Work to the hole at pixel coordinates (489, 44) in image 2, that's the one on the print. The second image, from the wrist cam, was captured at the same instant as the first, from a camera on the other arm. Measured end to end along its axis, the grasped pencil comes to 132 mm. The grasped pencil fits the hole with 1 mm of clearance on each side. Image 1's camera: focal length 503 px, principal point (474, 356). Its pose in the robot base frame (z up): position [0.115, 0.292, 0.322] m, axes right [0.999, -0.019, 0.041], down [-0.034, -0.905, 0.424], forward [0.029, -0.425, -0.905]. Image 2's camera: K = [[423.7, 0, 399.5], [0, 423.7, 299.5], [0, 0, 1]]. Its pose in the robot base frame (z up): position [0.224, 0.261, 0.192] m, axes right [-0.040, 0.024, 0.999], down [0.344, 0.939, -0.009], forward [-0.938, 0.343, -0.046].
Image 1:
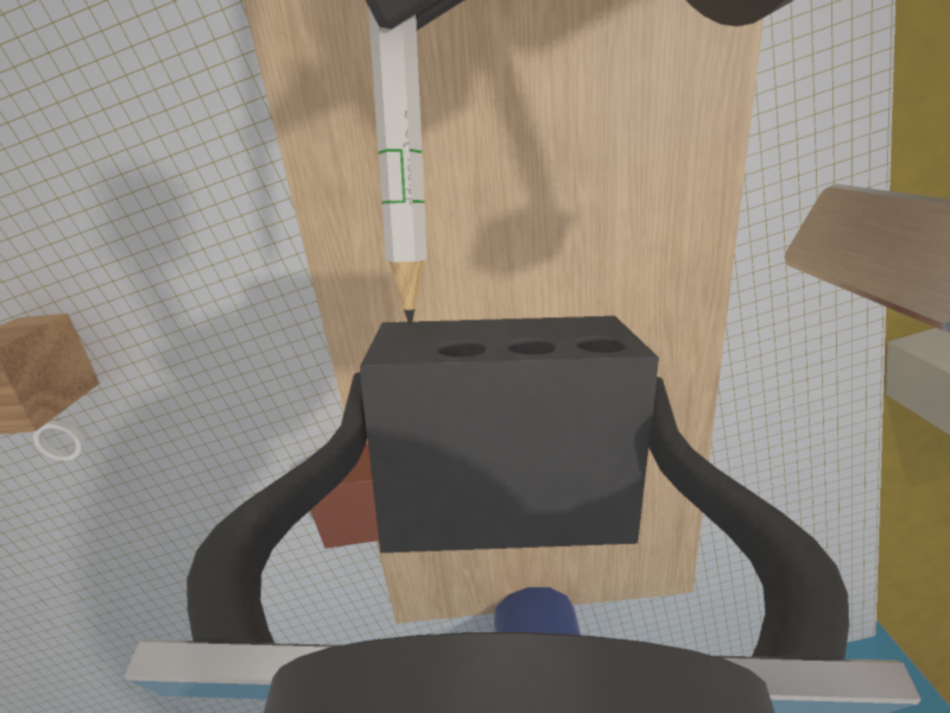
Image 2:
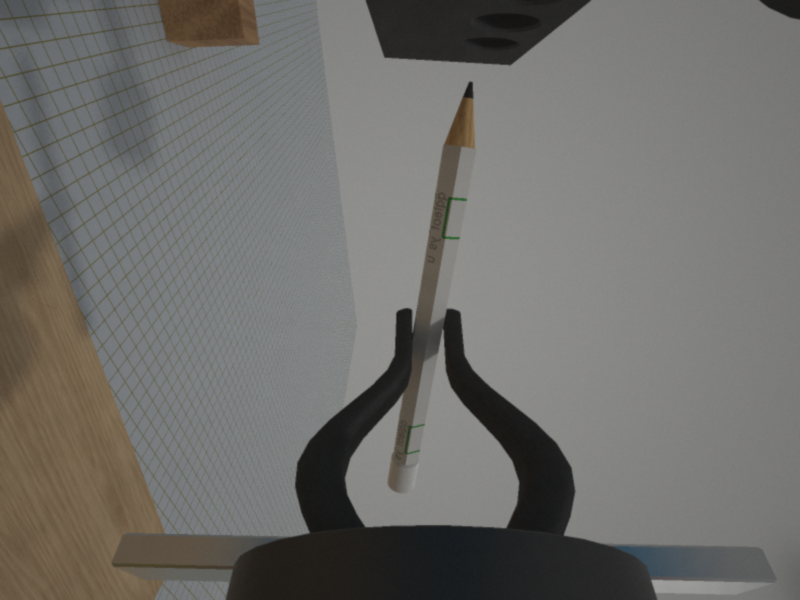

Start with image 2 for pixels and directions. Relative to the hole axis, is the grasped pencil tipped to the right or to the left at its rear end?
Left
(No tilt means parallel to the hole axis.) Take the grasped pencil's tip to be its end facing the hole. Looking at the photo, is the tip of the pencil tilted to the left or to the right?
To the right.
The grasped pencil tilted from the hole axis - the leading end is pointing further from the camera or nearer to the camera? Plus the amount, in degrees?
Further, 1 degree
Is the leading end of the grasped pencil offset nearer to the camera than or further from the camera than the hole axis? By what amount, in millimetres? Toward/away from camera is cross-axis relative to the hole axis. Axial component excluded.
Further, 12.3 mm
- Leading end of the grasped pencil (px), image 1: (410, 324)
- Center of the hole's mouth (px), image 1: (461, 348)
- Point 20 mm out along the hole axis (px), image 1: (459, 267)
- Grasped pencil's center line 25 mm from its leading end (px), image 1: (404, 219)
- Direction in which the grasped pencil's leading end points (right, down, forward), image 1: [0.02, 0.96, 0.28]
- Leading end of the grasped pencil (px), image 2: (470, 81)
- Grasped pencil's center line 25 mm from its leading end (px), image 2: (453, 182)
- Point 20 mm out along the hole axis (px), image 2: (478, 140)
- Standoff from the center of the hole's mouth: 6.0 mm
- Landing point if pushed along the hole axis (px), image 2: (473, 55)
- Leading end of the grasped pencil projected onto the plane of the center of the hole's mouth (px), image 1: (411, 347)
